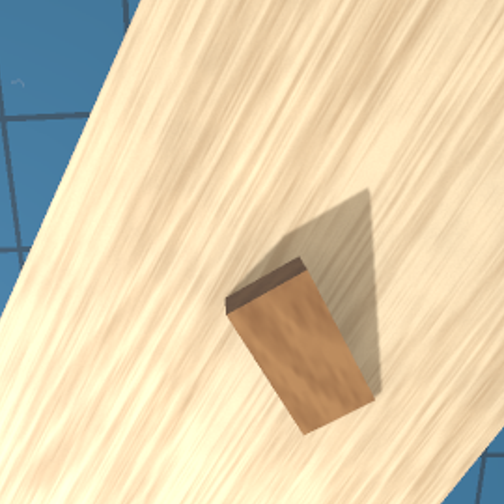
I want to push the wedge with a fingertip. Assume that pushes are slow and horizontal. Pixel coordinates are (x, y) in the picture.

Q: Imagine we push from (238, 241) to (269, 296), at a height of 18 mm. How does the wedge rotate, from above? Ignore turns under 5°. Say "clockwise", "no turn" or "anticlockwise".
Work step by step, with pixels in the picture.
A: In the picture, it goes mostly down.
The center of mass is at (293, 337). Projected to the push's height, it's at (296, 344).
The push's line passes through the center of mass.
Pushing down, through the center of mass, slides it with almost no turn.
Answer: no turn
